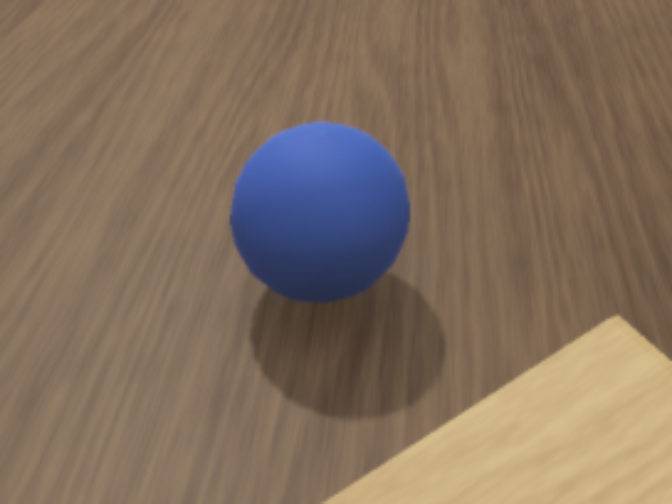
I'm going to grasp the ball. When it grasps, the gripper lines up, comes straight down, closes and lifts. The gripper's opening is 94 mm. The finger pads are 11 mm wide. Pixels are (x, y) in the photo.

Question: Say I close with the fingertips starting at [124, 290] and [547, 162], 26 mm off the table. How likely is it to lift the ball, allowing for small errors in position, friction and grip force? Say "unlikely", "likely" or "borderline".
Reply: borderline
